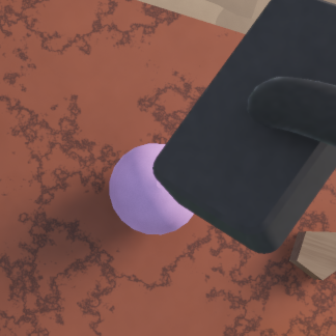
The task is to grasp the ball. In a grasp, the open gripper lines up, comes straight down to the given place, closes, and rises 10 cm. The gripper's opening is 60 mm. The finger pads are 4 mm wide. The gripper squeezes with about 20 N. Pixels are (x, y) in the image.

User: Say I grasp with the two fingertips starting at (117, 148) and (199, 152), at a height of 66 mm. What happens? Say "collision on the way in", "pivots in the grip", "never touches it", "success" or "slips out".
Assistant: never touches it
